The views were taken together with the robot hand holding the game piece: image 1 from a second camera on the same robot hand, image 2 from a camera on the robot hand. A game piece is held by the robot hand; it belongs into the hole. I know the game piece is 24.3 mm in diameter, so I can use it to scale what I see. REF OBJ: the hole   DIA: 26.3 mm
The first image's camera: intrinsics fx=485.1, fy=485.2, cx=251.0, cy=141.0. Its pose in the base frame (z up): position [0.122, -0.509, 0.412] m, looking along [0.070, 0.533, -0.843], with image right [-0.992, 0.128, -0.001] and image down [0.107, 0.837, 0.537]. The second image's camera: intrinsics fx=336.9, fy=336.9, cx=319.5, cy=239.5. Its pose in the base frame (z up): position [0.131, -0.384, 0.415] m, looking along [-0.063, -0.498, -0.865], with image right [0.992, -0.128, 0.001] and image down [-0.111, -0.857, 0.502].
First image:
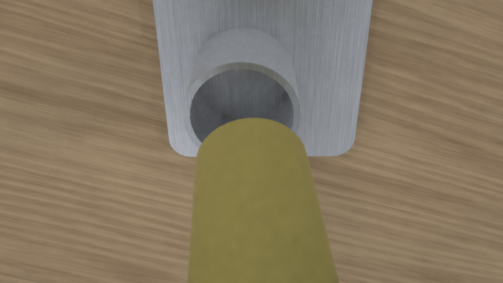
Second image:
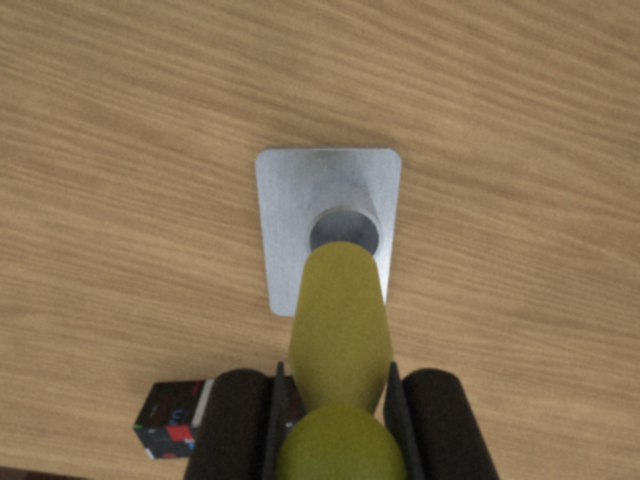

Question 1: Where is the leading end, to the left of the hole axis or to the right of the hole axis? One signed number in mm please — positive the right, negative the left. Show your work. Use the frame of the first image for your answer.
Leading end at [251, 164], hole at [241, 117]
Gap along the axis ≈ 20.5 mm
Pushed straight in, it lands at [251, 117]
Its miss has a component of 9.8 px to the right
Scale that way ≈ 3.96 px/mm
Offset = 9.8 / 3.96 = 2.5 mm
Answer: 2.5
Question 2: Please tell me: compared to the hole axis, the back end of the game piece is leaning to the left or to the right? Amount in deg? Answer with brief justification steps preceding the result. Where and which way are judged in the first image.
Leading end at [251, 164]
20 mm back along its center line: [257, 230]
If it were straight, that would be at [251, 227]
The difference has a component of 6.1 px to the right
At about 5.47 px/mm, that's 6.1 / 5.47 = 1.1 mm
Its back end leans asin(1.1 / 20) = 3° that way, so its leading end points to the left
Answer: right, 3°
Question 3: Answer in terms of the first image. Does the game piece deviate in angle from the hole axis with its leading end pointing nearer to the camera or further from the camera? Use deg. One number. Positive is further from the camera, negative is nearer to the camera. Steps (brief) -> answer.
Leading end at [251, 164]
20 mm back along its center line: [257, 230]
If it were straight, that would be at [251, 227]
The difference has a component of 3.1 px further from the camera
At about 4.09 px/mm, that's 3.1 / 4.09 = 0.8 mm
Its back end leans asin(0.8 / 20) = 2° that way, so its leading end points nearer to the camera
Answer: -2
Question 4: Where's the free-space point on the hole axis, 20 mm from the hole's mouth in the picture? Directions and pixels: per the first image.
[240, 162]
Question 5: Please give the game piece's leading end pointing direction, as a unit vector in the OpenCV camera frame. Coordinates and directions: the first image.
[-0.05, -0.57, 0.82]
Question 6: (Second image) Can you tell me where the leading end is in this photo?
[340, 273]
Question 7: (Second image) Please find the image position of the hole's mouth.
[344, 241]
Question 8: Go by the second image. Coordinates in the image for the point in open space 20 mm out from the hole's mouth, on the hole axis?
[347, 272]
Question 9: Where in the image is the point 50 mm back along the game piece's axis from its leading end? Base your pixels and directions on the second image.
[340, 418]
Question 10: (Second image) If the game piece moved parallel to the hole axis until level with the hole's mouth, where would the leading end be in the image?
[337, 241]
